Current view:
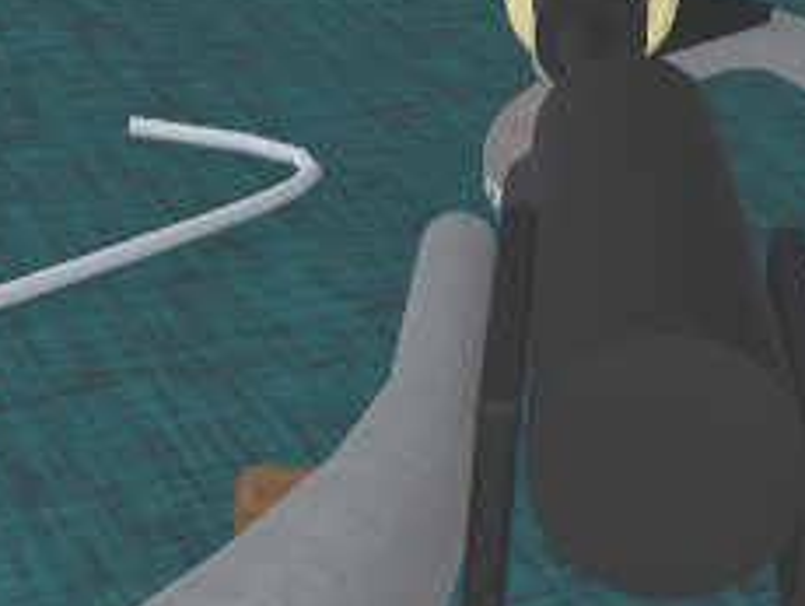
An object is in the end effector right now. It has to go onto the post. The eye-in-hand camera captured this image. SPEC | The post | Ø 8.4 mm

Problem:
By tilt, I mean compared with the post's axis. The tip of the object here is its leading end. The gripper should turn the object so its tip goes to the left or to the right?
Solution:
So the tip goes to the right.
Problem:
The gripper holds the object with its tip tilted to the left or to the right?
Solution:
The tip is tilted to the left.
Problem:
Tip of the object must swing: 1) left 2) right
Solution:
2
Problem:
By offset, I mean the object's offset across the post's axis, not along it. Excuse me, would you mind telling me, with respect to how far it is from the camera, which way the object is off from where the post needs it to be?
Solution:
Too far from the camera
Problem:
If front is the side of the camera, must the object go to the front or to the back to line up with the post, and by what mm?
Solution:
To the front, 0.9 mm.
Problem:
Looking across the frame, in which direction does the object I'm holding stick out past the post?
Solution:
To the right.
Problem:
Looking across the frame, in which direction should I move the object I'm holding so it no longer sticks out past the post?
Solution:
To the left.
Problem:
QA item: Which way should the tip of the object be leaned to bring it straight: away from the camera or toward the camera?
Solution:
The tip should be leaned 4° toward the camera.
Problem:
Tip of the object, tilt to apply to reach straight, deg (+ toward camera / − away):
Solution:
4°
